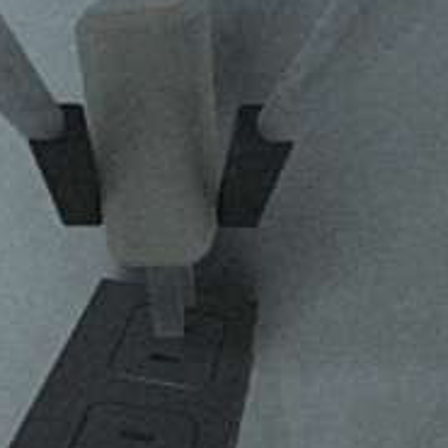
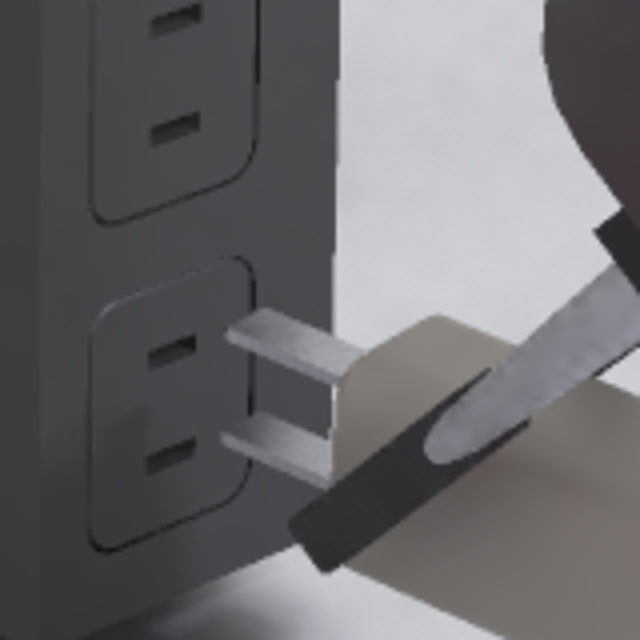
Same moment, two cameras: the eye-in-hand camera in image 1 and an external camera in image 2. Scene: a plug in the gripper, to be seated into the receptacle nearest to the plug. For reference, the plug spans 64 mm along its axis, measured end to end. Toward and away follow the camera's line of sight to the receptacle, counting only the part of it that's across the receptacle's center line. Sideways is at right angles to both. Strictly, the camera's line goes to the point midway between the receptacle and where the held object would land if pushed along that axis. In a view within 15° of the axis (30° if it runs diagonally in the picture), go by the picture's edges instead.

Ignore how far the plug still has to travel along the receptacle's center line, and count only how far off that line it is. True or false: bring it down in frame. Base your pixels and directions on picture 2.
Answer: True

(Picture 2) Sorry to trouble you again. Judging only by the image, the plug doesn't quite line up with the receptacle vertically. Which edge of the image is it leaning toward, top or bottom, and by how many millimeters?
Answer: Top, 6 mm

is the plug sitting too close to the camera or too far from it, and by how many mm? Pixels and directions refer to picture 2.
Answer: too close to the camera, 8 mm

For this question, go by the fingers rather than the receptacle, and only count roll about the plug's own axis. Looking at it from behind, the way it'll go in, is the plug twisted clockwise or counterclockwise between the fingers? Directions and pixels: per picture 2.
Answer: clockwise

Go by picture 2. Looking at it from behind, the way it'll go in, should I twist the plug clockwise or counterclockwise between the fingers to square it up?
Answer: counterclockwise

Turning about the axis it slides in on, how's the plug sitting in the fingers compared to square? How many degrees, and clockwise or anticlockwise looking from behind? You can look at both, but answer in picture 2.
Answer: 11.7 degrees clockwise

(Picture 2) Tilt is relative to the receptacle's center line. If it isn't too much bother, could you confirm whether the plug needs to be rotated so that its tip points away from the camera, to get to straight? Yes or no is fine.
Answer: Yes

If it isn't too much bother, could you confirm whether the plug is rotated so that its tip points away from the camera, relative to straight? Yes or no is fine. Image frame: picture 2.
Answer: No
